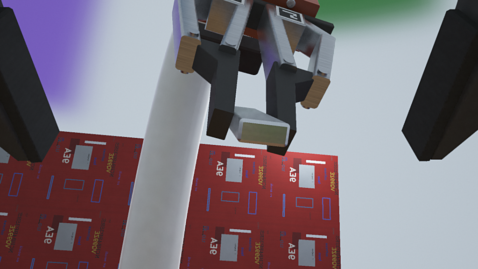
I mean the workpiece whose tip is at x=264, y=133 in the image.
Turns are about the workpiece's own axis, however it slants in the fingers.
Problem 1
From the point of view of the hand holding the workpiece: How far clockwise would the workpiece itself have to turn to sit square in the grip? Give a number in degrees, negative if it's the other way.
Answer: -9
